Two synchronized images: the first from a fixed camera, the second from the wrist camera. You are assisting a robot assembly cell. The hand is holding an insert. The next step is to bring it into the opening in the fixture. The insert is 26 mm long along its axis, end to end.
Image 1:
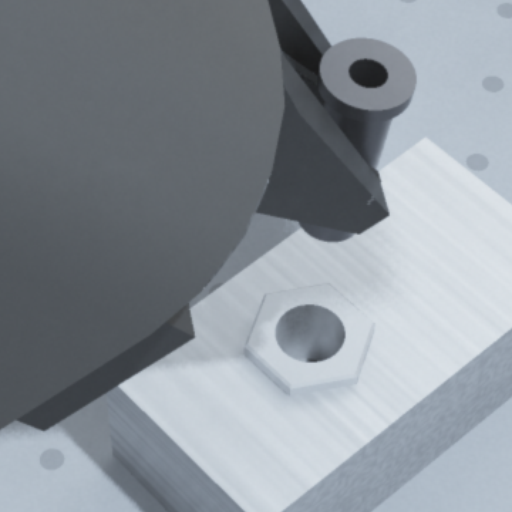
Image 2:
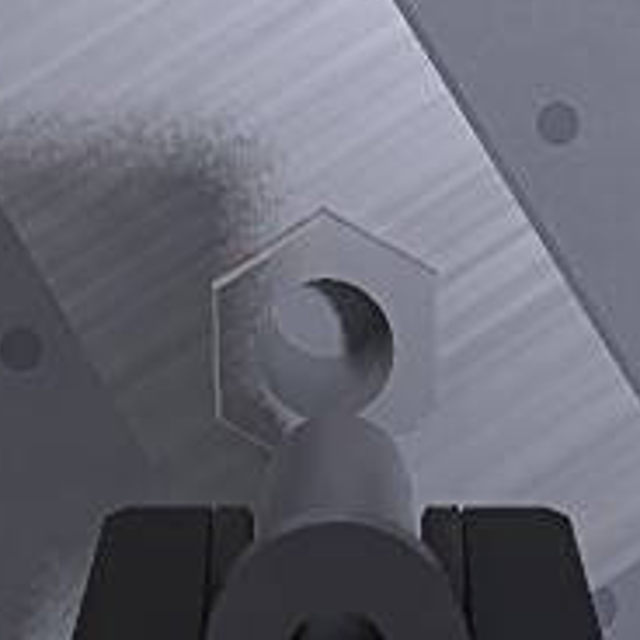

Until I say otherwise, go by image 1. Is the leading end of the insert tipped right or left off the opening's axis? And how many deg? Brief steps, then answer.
Leading end at [328, 216]
20 mm back along its center line: [358, 108]
If it were straight, that would be at [337, 109]
The difference has a component of 20.7 px right
At about 8.77 px/mm, that's 20.7 / 8.77 = 2.4 mm
Its tail end leans asin(2.4 / 20) = 7° that way, so its leading end points left
Answer: left, 7°
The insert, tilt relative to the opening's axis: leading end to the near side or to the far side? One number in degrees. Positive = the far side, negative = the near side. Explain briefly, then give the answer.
Leading end at [328, 216]
20 mm back along its center line: [358, 108]
If it were straight, that would be at [337, 109]
The difference has a component of 3.1 px to the far side
At about 6.61 px/mm, that's 3.1 / 6.61 = 0.5 mm
Its tail end leans asin(0.5 / 20) = 1° that way, so its leading end points to the near side
Answer: -1
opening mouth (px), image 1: [310, 333]
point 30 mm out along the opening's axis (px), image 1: [320, 197]
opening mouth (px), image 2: [326, 349]
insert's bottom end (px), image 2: [337, 491]
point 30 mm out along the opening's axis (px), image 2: [317, 530]
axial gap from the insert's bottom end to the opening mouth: 27.3 mm
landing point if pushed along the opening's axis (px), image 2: [340, 335]
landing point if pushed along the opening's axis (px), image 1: [318, 338]
